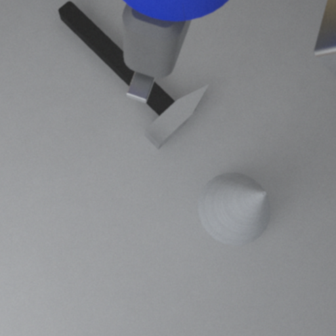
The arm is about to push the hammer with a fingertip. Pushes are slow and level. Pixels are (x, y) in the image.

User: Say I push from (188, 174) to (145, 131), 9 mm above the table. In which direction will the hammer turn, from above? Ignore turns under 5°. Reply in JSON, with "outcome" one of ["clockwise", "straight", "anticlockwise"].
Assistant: {"outcome": "clockwise"}
